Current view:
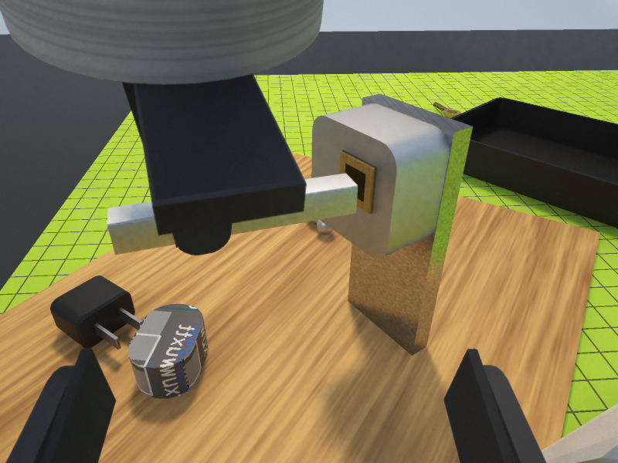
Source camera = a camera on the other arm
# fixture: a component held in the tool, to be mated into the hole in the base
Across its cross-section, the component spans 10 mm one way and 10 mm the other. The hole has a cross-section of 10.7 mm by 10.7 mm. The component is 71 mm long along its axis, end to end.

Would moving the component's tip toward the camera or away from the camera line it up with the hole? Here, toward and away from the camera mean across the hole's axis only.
away

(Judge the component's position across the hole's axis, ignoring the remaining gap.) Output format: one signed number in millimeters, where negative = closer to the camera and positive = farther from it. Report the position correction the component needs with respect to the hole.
10.9

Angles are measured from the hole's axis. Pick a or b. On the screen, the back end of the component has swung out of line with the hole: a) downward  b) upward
b

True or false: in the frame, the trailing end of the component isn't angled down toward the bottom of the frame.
True

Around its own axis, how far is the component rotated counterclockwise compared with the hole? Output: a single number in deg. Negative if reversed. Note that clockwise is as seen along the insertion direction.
1

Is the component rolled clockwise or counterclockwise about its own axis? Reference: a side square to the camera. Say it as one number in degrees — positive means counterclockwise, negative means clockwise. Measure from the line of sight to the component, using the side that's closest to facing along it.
-29

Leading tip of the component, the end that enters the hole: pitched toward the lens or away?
Toward the lens

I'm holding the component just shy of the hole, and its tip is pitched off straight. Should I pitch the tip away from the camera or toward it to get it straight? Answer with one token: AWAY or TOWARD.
AWAY

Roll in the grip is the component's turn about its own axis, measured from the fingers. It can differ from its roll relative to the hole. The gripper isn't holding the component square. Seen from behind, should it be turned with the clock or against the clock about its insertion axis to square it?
It should be turned with the clock.

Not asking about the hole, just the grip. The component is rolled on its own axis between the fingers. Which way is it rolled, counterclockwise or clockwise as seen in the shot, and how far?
Counterclockwise, 15°

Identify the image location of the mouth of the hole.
(354, 182)

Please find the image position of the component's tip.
(350, 193)

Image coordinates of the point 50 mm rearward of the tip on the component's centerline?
(190, 218)

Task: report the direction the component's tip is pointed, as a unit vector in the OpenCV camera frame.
[0.95, -0.17, 0.27]

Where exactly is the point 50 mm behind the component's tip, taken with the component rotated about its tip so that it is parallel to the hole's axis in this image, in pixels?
(205, 244)

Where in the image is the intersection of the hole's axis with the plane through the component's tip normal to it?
(329, 191)

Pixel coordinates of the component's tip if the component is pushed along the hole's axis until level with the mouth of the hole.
(376, 184)
